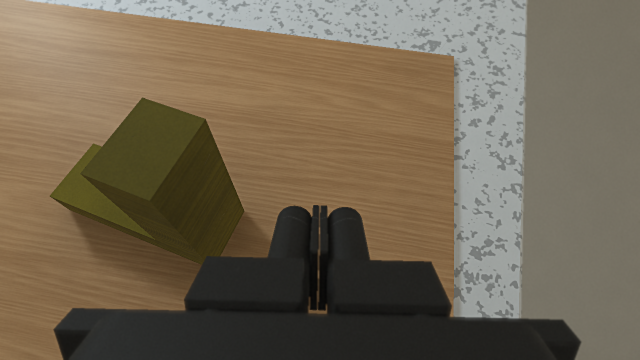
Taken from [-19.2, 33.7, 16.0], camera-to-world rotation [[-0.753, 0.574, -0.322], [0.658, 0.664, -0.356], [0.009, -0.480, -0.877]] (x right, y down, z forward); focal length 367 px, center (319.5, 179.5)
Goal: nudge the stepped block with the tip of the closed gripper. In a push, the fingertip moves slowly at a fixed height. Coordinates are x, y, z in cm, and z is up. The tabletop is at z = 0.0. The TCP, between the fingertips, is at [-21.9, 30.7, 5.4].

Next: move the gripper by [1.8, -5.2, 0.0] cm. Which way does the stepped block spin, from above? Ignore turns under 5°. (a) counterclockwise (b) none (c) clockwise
a
